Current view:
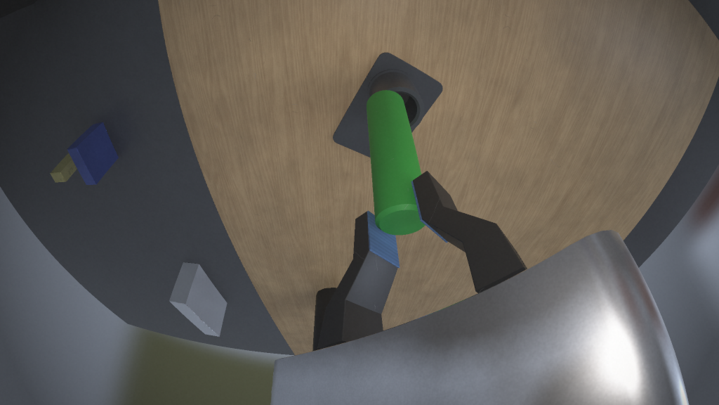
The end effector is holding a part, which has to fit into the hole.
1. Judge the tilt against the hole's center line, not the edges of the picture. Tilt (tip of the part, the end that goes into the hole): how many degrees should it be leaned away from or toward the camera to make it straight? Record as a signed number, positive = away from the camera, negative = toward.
10°

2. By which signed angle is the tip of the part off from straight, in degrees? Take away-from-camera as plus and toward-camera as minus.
-10°

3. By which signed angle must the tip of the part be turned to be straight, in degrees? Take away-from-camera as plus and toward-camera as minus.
+10°

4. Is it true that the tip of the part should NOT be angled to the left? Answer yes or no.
no

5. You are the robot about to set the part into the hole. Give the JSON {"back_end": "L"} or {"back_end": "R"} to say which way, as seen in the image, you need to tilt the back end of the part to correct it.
{"back_end": "R"}

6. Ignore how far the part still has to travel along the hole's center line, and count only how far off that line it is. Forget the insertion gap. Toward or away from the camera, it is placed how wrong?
Too much toward the camera

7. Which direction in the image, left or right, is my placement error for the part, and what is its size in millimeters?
Left, 9 mm
